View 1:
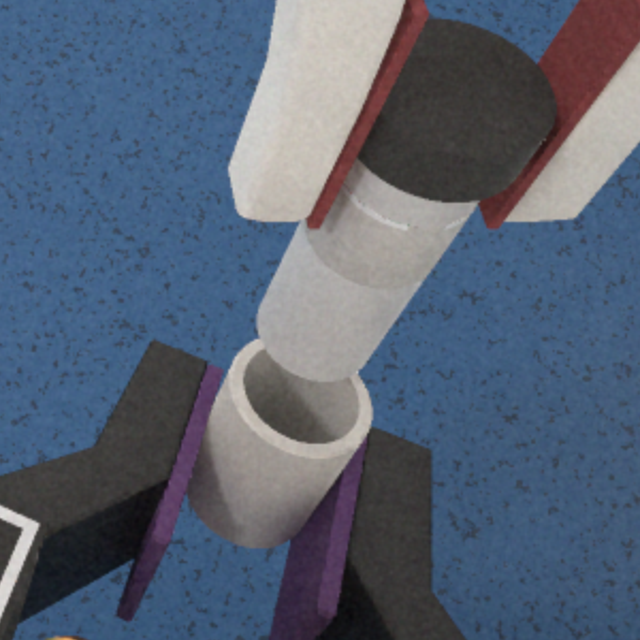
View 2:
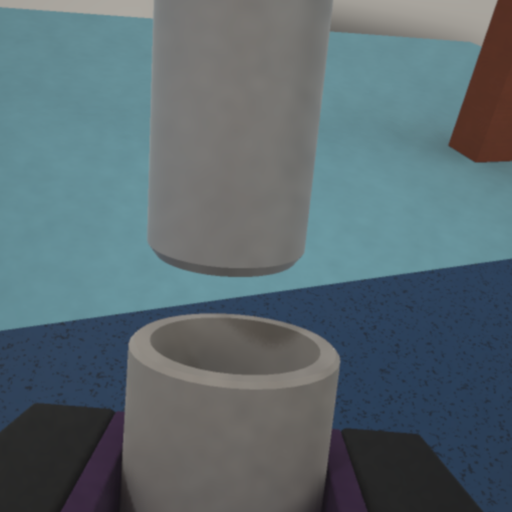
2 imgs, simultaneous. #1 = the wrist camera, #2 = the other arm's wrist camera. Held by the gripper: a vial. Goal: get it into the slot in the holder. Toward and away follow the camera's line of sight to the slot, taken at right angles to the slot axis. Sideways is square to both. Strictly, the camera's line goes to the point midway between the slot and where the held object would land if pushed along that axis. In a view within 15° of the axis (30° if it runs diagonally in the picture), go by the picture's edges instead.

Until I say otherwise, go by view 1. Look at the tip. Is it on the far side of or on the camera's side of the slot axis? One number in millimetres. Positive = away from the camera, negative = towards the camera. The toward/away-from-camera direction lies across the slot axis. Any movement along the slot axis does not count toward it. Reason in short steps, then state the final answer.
View 1: tip at (311, 334), slot at (301, 392)
View 2: tip at (226, 252), slot at (236, 342)
Let g be the gap along the axis, d the offset away from view 1's camera, and s the offset to the right in view 1
s ≈ -2.3 mm
In view 1 it looks 6.9 mm out along the axis: 0.61 g + 0.79 d + 0.01 s = 6.9
In view 2 it looks 7.8 mm out along the axis: 0.95 g + 0.32 d - 0.06 s = 7.8
Solving: g = 6.9 mm, d = 3.4 mm
Answer: 3.4

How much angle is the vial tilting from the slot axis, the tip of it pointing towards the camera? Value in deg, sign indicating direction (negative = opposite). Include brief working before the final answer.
If it were straight, the vial would be seen about 41° from end-on
It's seen about 34° from end-on
Its back end leans 41 - 34 = 7° towards the camera, so its tip points away from the camera
Answer: -7
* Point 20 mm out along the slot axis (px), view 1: (355, 297)
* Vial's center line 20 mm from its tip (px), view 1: (362, 246)
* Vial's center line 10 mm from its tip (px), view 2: (234, 139)
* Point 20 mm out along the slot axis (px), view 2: (257, 102)
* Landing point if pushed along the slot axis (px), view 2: (219, 328)
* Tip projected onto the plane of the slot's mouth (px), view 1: (294, 365)

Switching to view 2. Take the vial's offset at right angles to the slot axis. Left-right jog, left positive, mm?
-1.5 mm

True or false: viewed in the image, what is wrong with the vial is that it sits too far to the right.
False
